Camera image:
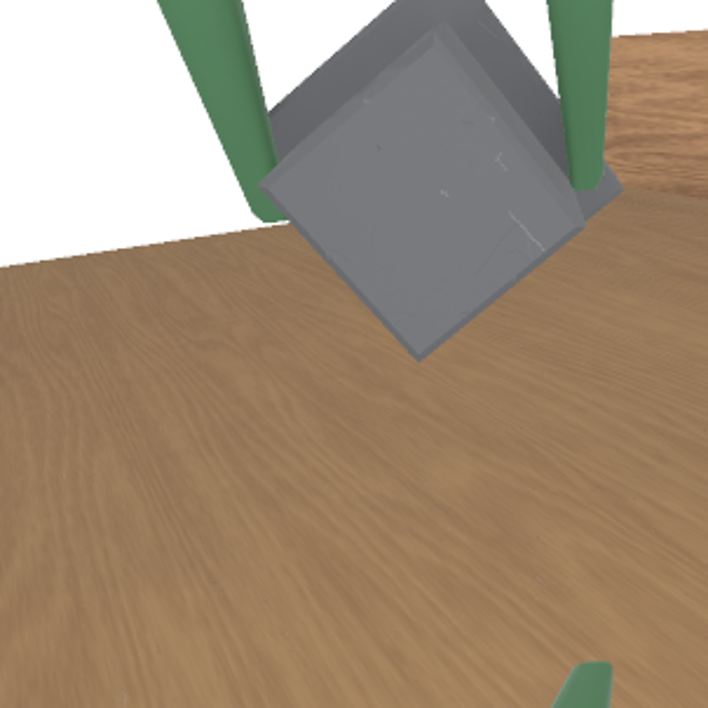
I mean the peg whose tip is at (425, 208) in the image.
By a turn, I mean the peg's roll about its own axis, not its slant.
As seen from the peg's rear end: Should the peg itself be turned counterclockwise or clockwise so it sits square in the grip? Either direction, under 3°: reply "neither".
Counterclockwise

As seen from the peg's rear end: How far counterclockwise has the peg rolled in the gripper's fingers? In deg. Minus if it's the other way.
-32
